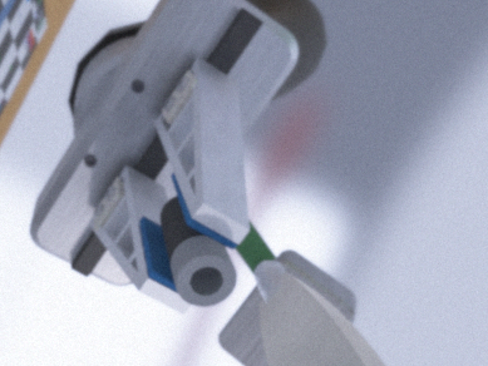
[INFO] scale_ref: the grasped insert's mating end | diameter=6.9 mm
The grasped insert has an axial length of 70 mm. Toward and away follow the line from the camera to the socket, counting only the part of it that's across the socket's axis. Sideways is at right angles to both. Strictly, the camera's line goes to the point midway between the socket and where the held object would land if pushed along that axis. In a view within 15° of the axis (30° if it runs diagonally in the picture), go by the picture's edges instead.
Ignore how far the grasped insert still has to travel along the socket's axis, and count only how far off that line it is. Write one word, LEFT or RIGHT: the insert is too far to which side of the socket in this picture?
RIGHT
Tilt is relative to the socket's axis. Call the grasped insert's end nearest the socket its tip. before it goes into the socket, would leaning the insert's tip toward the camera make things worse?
no
